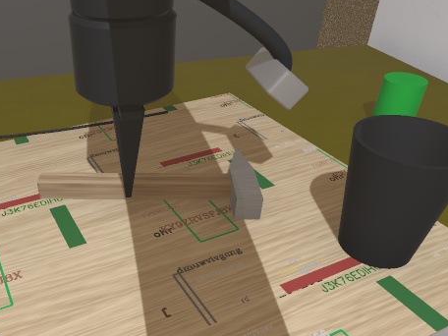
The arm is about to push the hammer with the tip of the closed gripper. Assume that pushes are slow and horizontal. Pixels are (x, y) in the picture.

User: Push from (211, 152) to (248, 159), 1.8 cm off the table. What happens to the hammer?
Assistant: It slides, and turns clockwise by about 20° (seen from above).

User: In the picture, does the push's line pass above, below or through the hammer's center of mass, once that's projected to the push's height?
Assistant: Above it

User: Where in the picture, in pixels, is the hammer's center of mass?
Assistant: (229, 186)

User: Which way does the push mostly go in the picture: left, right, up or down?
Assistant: right
